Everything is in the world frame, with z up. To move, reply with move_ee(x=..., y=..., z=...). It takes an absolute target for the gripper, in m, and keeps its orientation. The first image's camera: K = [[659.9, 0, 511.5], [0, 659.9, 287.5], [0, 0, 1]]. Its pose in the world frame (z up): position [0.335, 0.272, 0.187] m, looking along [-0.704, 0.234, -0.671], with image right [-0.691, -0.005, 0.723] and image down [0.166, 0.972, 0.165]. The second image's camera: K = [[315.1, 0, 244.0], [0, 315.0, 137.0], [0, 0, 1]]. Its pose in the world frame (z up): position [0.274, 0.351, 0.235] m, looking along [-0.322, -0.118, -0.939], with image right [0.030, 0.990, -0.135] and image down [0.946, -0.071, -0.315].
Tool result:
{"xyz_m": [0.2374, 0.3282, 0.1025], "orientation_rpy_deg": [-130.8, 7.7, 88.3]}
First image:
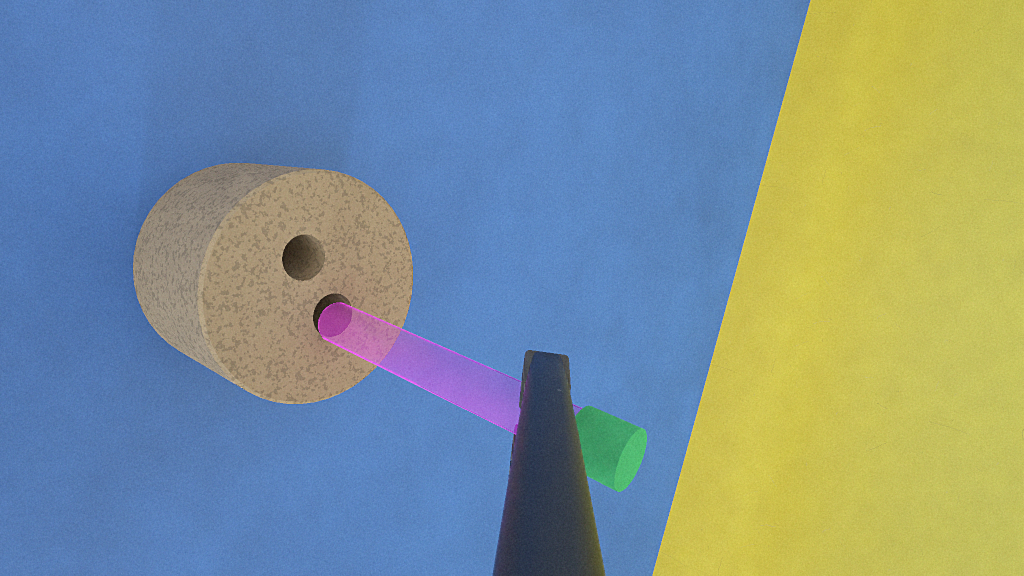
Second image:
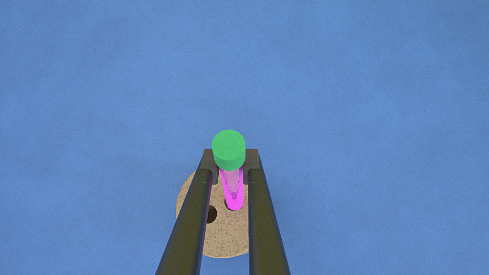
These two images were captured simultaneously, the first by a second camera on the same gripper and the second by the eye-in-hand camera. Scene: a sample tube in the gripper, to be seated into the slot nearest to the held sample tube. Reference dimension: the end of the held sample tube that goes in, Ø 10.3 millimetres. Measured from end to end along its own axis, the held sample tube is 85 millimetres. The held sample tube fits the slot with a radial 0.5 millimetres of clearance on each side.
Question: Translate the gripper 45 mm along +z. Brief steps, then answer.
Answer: Now at [0.2374, 0.3282, 0.1025]
Move by [0.0000, 0.0000, 0.0450]
x: 0.2374 + 0.0000 = 0.2374
y: 0.3282 + 0.0000 = 0.3282
z: 0.1025 + 0.0450 = 0.1475
=> move_ee(x=0.2374, y=0.3282, z=0.1475)
